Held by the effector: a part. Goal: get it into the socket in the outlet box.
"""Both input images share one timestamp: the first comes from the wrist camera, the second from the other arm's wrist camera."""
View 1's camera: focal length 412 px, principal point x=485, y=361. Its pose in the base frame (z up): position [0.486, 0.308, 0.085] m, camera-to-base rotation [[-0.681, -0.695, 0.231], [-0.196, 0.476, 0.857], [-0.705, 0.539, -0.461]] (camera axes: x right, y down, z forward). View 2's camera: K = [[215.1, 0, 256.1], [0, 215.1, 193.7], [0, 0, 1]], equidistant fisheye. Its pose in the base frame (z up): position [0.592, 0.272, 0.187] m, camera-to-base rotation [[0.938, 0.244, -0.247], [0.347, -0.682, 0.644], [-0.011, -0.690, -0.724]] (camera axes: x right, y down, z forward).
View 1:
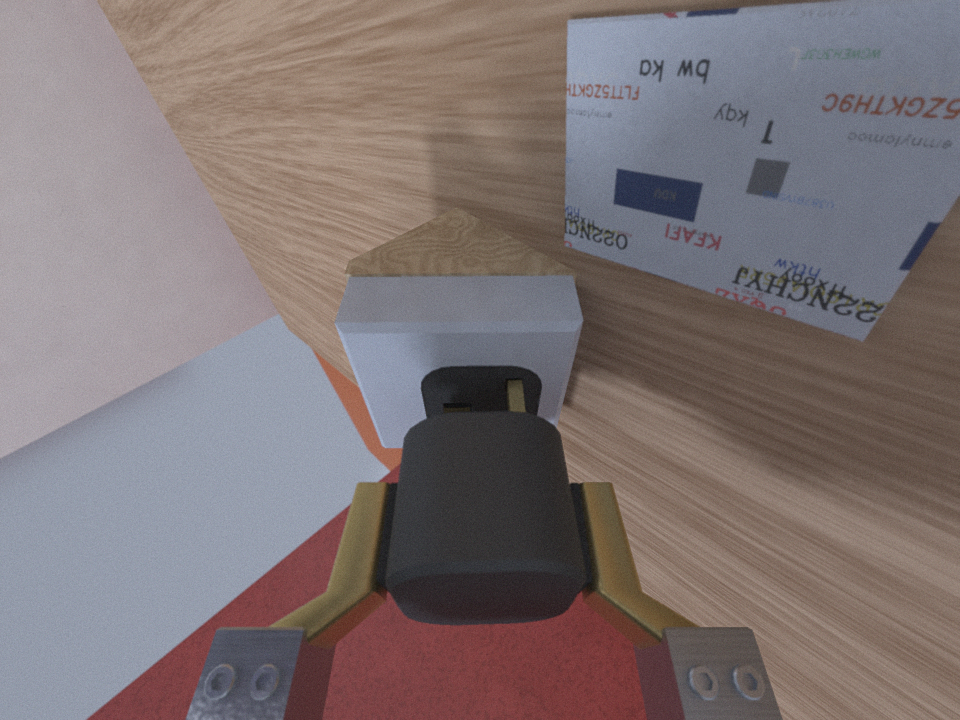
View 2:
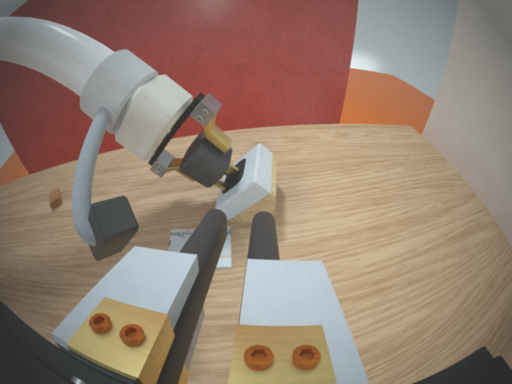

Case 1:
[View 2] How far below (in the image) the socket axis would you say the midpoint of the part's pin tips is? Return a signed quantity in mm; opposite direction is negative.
1.3
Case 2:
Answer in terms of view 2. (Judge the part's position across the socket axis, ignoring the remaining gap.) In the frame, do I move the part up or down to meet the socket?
up
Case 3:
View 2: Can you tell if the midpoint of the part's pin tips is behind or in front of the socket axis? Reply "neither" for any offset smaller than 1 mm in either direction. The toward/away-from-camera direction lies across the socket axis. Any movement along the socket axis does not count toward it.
In front
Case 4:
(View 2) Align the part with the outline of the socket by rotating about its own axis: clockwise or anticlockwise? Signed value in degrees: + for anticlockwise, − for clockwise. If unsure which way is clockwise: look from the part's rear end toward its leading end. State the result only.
0
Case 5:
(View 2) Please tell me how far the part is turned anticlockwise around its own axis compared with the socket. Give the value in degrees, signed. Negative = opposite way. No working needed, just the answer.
0
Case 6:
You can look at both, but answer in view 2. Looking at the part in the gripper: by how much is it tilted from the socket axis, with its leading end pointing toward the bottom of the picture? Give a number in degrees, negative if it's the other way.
-3
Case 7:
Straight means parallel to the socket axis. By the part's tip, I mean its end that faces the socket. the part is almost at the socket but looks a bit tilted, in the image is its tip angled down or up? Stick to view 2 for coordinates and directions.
its tip is angled up.
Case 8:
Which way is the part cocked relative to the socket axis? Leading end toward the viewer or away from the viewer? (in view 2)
Away
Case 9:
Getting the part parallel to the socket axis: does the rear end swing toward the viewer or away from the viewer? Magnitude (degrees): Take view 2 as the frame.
Away, 2°
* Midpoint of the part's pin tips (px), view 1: x=481, y=410
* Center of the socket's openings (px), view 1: x=481, y=407
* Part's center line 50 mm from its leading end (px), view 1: x=486, y=589
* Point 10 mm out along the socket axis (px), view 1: x=481, y=435
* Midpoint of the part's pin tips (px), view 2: x=231, y=175
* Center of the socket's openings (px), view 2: x=233, y=175
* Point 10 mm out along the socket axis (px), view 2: x=226, y=170
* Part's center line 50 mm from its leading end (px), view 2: x=193, y=150
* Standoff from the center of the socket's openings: 2.3 mm
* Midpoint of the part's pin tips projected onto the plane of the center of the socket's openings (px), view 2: x=233, y=176
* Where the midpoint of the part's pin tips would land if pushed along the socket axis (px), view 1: x=481, y=403
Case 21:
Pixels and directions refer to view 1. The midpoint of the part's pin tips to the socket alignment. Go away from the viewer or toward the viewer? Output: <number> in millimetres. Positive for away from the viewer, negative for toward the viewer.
2.1
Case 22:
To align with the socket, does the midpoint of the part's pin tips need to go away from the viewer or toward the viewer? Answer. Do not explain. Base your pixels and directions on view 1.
Away
